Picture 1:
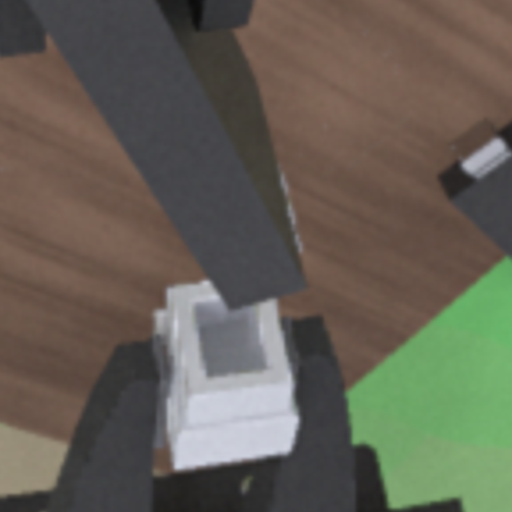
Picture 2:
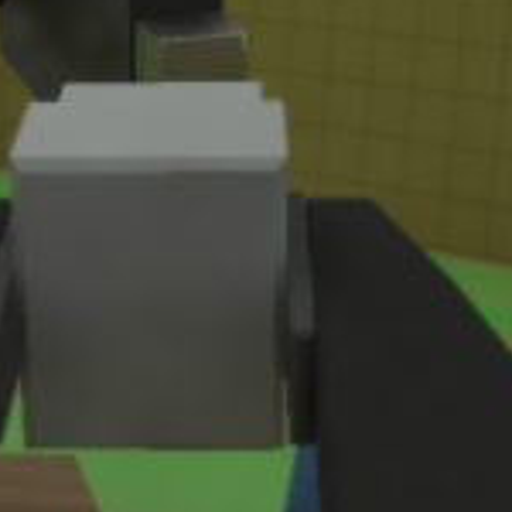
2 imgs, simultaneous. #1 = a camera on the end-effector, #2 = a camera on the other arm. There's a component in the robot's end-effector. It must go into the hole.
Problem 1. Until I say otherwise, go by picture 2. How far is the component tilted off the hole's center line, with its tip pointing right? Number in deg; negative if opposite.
18

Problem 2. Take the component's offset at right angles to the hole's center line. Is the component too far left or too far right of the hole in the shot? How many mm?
Right, 3 mm

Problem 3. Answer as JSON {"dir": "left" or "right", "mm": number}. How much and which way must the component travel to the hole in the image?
{"dir": "left", "mm": 3}

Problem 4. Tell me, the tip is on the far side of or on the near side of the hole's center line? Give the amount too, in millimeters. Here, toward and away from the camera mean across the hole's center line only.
0 mm

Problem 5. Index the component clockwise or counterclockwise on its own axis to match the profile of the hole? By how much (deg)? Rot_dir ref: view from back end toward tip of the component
0 degrees

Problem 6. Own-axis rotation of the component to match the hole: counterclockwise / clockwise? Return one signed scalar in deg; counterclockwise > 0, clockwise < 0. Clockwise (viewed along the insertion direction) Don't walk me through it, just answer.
0

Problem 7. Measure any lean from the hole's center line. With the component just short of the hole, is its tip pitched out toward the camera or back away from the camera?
Out toward the camera
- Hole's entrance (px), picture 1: (229, 333)
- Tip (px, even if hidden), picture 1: (261, 223)
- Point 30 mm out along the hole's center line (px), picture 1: (243, 228)
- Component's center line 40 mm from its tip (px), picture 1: (171, 57)
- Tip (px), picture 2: (204, 96)
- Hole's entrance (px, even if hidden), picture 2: (164, 193)
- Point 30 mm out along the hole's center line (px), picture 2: (177, 87)
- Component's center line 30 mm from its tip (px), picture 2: (122, 22)
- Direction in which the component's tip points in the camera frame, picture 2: [0.30, 0.32, -0.90]
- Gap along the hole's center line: 30 mm
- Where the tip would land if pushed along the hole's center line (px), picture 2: (196, 201)
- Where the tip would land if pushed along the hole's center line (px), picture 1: (245, 327)
